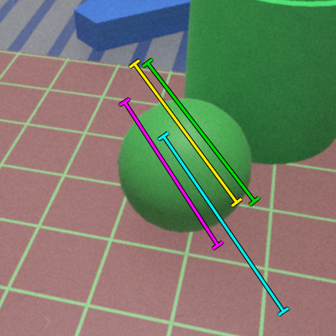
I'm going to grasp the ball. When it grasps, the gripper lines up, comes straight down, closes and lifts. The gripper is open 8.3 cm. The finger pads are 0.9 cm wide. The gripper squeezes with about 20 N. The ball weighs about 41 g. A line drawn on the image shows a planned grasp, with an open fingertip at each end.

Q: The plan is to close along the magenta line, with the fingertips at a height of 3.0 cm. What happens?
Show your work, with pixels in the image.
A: Open fingertips: (124, 102) and (217, 245)
Way in: clear.
The fingers overlap it by 2.0 cm from their tips.
Width at the pads: 4.8 cm
Once gripped, the pads press on it about 20° from head-on.
Weight: about 41 g
Center of mass: (184, 166), 0.9 cm horizontally from the middle of where it's gripped
The pads can hold that.
Answer: It's held firmly, and lifts cleanly.
